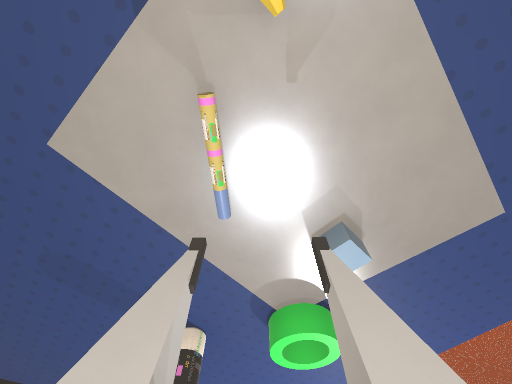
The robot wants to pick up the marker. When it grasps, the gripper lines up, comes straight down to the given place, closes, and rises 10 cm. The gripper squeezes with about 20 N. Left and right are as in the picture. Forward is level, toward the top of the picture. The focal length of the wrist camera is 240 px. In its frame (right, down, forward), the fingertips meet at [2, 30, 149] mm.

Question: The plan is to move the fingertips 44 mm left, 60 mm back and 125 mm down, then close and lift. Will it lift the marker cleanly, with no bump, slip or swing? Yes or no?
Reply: Yes

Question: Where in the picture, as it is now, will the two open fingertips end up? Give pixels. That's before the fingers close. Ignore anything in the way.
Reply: [193, 206] and [248, 205]

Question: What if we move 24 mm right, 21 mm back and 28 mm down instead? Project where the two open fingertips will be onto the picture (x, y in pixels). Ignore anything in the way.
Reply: [247, 236] and [333, 236]

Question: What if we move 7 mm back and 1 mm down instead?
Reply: [207, 248] and [310, 248]

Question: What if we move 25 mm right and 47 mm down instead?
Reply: [249, 199] and [332, 199]

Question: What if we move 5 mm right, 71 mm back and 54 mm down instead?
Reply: [229, 257] and [296, 257]

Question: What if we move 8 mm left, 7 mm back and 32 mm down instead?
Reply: [205, 218] and [291, 217]

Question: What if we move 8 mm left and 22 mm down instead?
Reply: [200, 219] and [293, 218]

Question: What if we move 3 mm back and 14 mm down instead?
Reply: [210, 230] and [306, 229]

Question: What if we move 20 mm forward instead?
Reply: [202, 215] and [315, 214]
